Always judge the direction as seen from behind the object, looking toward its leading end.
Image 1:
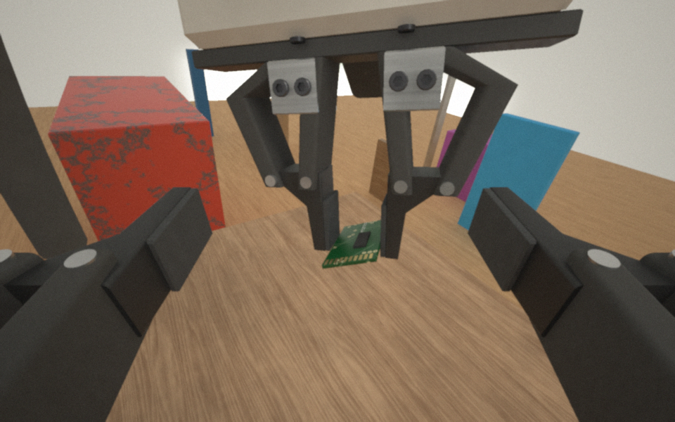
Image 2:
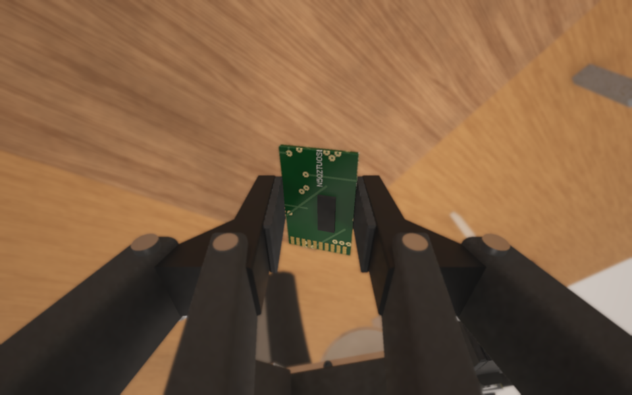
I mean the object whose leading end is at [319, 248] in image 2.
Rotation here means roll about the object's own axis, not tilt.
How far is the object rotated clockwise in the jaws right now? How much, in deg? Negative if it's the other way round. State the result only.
16
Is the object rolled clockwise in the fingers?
yes
